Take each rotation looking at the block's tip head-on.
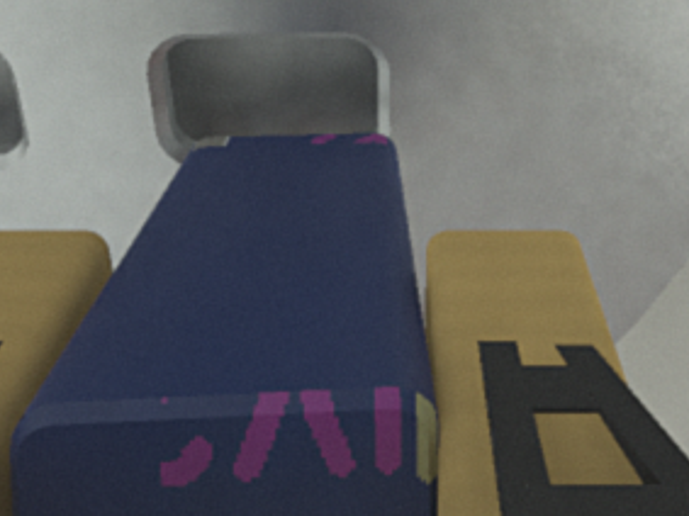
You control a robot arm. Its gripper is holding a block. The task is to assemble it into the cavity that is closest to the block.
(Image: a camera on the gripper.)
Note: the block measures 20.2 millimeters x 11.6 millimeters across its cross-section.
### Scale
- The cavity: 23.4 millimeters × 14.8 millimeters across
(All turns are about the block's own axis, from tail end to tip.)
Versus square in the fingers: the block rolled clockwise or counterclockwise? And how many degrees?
0°
